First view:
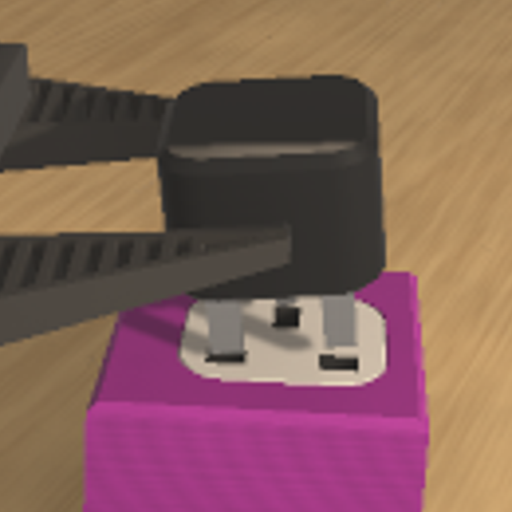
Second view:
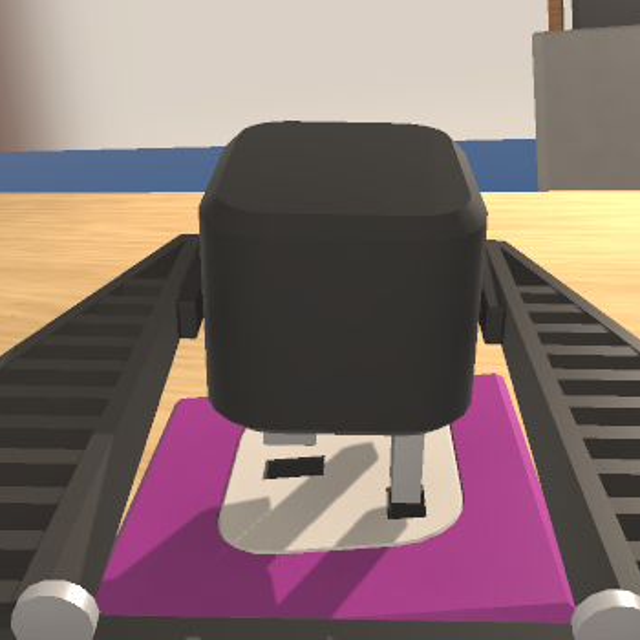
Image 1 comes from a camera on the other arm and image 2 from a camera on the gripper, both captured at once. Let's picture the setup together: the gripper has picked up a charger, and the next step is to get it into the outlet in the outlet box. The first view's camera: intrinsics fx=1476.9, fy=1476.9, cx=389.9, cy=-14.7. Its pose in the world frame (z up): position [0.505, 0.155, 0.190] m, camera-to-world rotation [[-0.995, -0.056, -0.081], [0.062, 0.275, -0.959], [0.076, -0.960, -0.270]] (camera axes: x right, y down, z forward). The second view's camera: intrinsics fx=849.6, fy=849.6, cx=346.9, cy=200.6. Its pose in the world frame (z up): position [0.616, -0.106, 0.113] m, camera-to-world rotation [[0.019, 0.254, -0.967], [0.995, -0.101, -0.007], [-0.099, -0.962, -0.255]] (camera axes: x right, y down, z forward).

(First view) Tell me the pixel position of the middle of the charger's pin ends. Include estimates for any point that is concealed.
[286, 316]
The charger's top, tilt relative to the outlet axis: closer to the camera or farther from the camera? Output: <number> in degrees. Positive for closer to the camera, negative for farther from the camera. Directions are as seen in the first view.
+7
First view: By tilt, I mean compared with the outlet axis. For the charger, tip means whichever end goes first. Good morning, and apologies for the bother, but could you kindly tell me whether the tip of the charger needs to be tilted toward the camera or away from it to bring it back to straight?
Toward
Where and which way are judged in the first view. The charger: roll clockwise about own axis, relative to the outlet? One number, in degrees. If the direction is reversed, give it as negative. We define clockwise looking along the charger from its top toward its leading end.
-1
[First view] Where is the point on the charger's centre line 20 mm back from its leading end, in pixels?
[279, 231]
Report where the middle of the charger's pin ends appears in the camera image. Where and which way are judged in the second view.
[338, 440]
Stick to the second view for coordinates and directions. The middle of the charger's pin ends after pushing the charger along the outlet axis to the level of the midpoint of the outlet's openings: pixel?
[341, 463]
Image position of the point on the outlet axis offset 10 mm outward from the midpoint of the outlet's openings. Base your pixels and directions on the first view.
[287, 290]
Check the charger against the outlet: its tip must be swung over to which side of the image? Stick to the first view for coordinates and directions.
Left
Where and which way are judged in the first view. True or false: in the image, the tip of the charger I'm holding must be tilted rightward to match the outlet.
False
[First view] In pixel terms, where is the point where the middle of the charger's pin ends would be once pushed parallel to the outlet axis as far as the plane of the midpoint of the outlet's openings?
[285, 335]
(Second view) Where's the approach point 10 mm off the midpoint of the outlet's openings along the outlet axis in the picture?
[335, 406]
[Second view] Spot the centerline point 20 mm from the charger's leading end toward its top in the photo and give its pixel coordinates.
[341, 327]
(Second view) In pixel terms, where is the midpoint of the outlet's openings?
[341, 463]
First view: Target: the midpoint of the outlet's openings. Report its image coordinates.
[285, 335]
